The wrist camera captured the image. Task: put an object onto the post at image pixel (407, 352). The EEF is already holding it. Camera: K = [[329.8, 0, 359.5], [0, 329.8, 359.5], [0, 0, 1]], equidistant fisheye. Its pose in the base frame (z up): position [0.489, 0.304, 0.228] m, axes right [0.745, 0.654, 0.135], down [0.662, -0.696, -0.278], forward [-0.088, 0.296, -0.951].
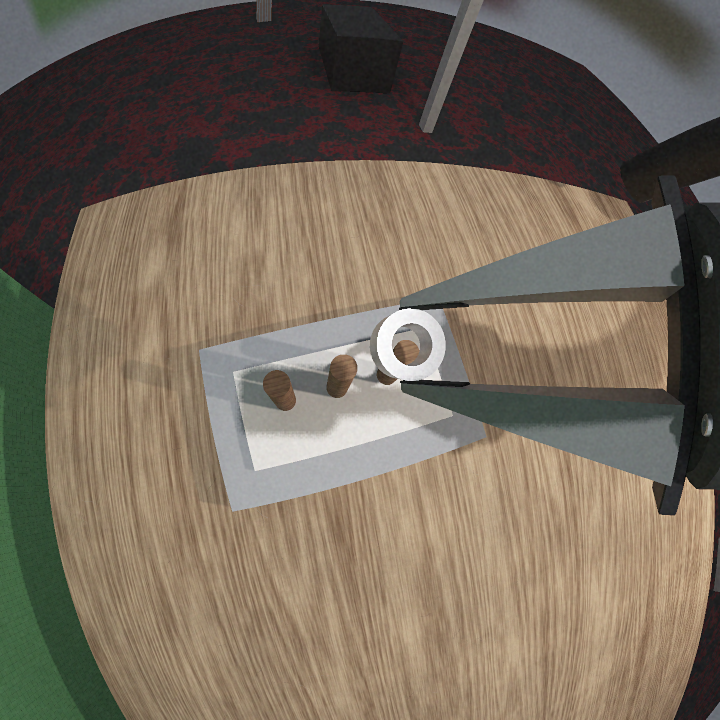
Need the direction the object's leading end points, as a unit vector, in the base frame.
[-0.21, 0.19, -0.96]
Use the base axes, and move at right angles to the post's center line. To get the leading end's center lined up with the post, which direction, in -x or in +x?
+x
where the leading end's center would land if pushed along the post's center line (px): (381, 371)
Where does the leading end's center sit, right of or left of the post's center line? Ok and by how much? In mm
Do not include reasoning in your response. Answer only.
14.0 mm left
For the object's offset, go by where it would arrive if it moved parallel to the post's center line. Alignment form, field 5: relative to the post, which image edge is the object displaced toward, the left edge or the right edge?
Left edge
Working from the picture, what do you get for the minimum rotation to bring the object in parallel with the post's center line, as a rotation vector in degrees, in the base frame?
[-11, -12, 0]
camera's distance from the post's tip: 17.2 cm
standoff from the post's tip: 40.5 mm
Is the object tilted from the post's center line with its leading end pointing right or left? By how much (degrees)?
2° left
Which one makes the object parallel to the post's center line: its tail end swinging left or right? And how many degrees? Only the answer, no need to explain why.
2° left
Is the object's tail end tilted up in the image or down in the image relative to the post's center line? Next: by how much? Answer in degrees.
16° down
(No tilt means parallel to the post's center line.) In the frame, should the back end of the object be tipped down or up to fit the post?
up
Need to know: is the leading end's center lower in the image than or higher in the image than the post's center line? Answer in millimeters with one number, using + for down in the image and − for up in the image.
10.9
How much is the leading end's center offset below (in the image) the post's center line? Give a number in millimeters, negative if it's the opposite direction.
10.9
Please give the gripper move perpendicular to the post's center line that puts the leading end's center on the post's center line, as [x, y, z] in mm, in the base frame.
[3.3, 17.4, 0.0]
